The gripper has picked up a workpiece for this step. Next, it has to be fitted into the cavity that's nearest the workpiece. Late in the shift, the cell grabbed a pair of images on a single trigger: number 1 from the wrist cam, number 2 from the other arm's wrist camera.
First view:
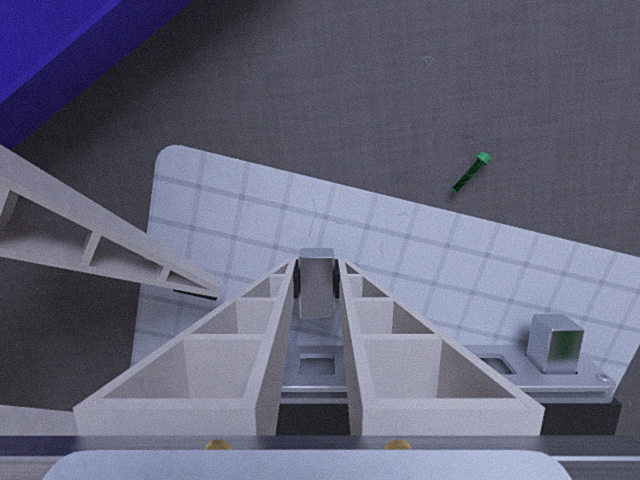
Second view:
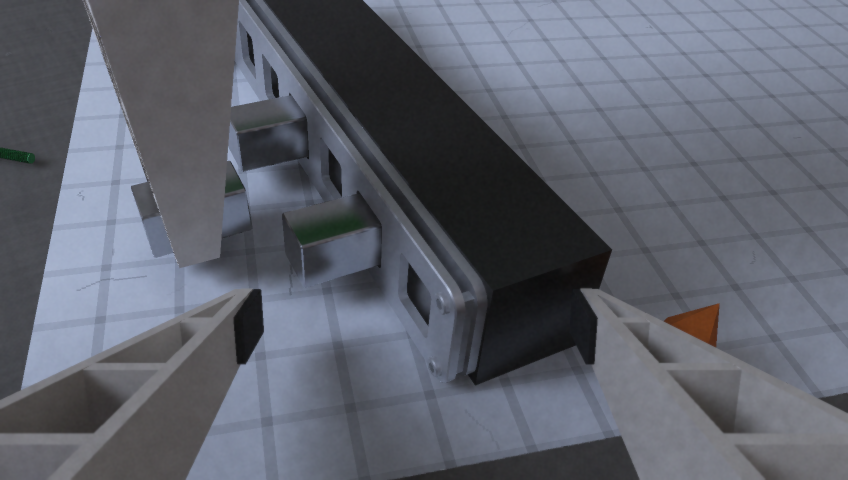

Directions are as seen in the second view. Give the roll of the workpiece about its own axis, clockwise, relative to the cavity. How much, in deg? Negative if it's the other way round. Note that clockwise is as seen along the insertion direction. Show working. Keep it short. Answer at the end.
Across its tip, its midline runs from (238, 174) to (245, 214)
Matched to the cavity, that would run from (238, 174) to (245, 214)
So it's rolled about 0°
Answer: 0
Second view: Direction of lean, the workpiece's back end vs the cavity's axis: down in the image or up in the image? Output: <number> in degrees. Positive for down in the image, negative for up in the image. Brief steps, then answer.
Tip at (241, 194)
30 mm back along its center line: (145, 221)
If it were straight, that would be at (144, 218)
The difference has a component of 2.9 px down in the image
At about 3.31 px/mm, that's 2.9 / 3.31 = 0.9 mm
Its back end leans asin(0.9 / 30) = 2° that way, so its tip points up in the image
Answer: 2
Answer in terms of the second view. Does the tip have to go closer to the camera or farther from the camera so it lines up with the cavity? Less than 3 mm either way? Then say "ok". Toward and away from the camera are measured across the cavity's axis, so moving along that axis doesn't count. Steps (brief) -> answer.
The second view: tip at (241, 194), cavity at (330, 173)
The first view: tip at (316, 311), cavity at (316, 363)
Let g be the gap along the axis, d the offset away from the second view's camera, and s the offset downward in the second view
s ≈ -0.1 mm
In the second view it looks 29.2 mm out along the axis: 0.96 g + 0.29 d = 29.2
In the first view it looks 0.2 mm across the axis (right is positive): 0.79 d - 0.61 s = 0.2
Solving: g = 30.4 mm, d = 0.2 mm
Answer: ok
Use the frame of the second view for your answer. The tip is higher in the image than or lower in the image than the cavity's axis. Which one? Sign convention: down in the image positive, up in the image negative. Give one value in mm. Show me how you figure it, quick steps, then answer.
Tip at (241, 194), cavity at (330, 173)
Gap along the axis ≈ 30.4 mm
Pushed straight in, it lands at (330, 173)
Its miss has a component of 0.4 px up in the image
Scale that way ≈ 3.0 px/mm
Offset = 0.4 / 3.0 = 0.1 mm
Answer: -0.1
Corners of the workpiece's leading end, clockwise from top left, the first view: (301, 304), (332, 304), (333, 318), (300, 318)
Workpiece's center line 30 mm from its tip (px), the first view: (316, 254)
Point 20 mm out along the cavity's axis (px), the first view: (316, 329)
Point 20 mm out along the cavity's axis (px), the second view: (273, 187)
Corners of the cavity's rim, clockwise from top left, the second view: (319, 135), (341, 166), (342, 211), (321, 180)
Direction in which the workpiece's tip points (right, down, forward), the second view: [0.89, -0.30, 0.36]
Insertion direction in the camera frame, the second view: [0.88, -0.27, 0.38]
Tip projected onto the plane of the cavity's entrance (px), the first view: (317, 363)
